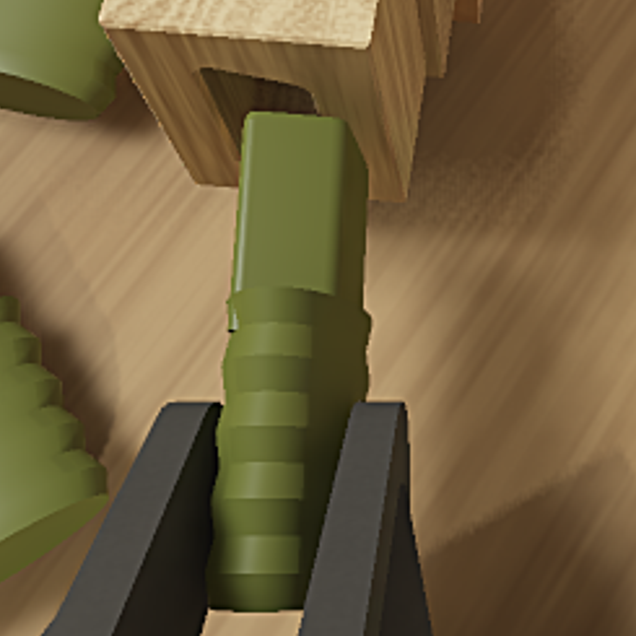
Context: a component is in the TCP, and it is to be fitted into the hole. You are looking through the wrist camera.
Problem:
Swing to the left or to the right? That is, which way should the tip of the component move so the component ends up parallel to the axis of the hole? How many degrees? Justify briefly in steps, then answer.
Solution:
Tip at (312, 144)
30 mm back along its center line: (293, 460)
If it were straight, that would be at (254, 452)
The difference has a component of 42.0 px to the right
At about 11.41 px/mm, that's 42.0 / 11.41 = 3.7 mm
Its back end leans asin(3.7 / 30) = 7° that way, so its tip points to the left
Answer: right, 7 degrees

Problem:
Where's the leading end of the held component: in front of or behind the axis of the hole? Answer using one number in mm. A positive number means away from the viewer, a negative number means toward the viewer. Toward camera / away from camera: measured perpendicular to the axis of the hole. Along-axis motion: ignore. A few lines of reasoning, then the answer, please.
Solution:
Tip at (312, 144), hole at (270, 124)
Gap along the axis ≈ 3.6 mm
Pushed straight in, it lands at (319, 111)
Its miss has a component of 22.2 px toward the viewer
Scale that way ≈ 4.23 px/mm
Offset = 22.2 / 4.23 = 5.2 mm
Answer: -5.2

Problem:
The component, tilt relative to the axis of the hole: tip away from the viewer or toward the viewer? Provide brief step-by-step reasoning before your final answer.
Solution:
If it were straight, the component would be seen about 66° from end-on
It's seen about 72° from end-on
Its back end leans 72 - 66 = 6° away from the viewer, so its tip points toward the viewer
Answer: toward
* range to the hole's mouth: 13.2 cm
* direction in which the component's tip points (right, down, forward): [0.00, -0.95, 0.32]
